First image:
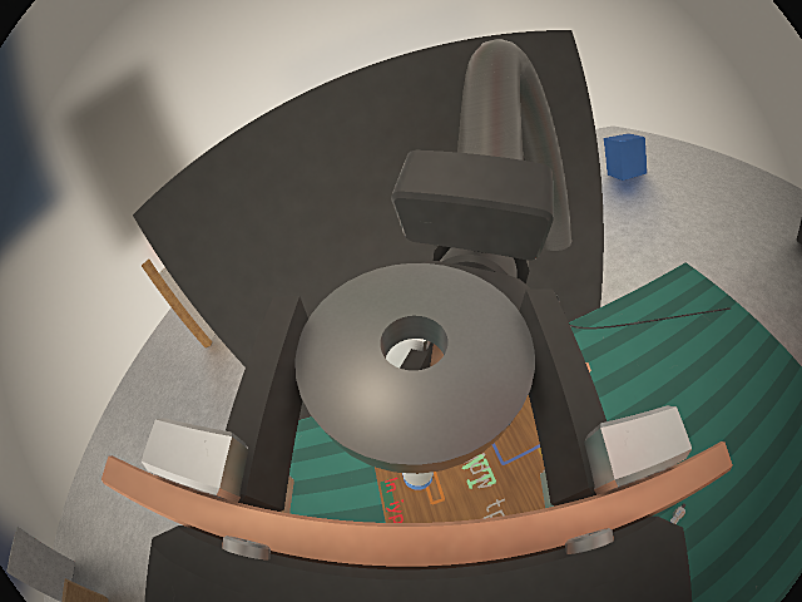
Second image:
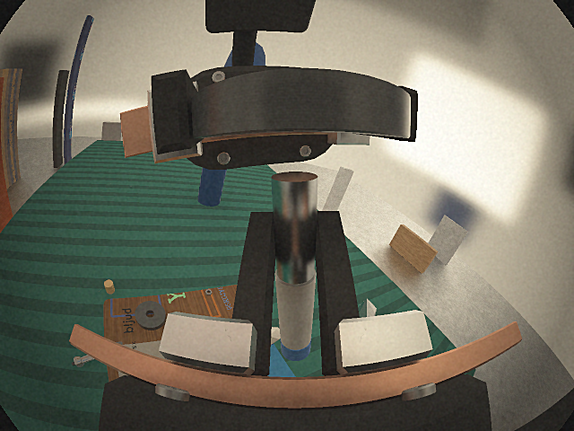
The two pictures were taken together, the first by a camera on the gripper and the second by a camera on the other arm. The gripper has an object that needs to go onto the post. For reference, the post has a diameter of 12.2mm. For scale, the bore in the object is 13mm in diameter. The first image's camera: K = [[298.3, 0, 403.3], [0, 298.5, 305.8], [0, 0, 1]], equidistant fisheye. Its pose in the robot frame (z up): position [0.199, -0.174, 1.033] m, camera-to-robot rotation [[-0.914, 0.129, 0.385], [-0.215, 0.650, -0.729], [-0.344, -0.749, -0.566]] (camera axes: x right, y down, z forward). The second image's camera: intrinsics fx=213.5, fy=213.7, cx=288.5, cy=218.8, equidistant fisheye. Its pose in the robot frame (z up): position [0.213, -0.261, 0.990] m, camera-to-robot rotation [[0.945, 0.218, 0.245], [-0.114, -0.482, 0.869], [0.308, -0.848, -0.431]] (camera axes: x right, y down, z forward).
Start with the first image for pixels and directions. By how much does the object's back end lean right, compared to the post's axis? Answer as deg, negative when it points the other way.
0
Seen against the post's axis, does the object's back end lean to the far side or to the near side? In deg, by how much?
Near side, 1°
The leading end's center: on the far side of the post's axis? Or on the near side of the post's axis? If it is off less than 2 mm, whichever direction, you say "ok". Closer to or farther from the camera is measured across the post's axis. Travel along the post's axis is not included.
Far side
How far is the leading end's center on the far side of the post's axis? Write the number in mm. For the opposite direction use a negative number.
5.6
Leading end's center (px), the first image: (415, 363)
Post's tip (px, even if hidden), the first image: (415, 409)
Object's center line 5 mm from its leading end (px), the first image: (414, 349)
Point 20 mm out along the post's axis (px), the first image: (414, 363)
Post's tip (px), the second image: (294, 176)
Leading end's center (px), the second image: (301, 131)
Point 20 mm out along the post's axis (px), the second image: (293, 99)
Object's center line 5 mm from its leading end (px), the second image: (301, 110)
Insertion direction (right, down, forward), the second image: [0.02, 0.91, 0.41]
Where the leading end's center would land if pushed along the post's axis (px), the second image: (301, 181)
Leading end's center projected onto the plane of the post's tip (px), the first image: (415, 389)
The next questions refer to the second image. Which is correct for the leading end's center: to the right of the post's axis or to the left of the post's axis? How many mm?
Right, 1.8 mm
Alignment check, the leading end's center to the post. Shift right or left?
Left
